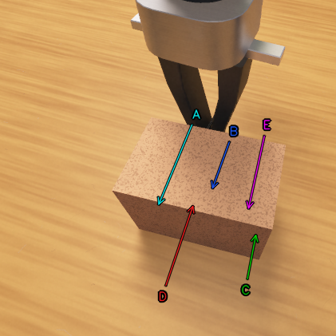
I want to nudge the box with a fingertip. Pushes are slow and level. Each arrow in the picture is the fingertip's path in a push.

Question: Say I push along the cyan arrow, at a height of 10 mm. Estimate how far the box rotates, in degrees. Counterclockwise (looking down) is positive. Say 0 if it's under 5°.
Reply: 43
